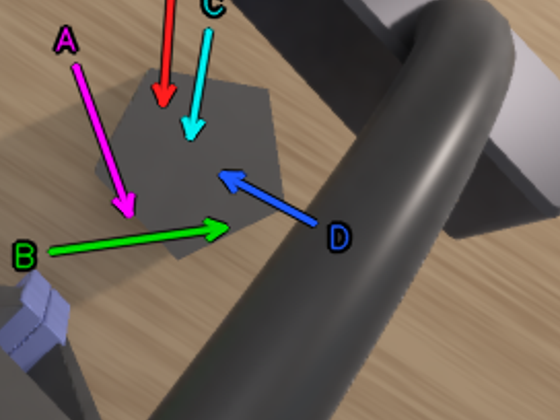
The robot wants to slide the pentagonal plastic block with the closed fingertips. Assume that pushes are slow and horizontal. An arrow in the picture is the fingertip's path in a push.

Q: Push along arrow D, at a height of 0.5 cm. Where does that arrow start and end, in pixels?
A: From [314, 223] to [223, 174]

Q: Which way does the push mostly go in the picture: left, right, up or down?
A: left

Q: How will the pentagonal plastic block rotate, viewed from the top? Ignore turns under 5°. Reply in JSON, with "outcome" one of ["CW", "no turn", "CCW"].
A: {"outcome": "no turn"}
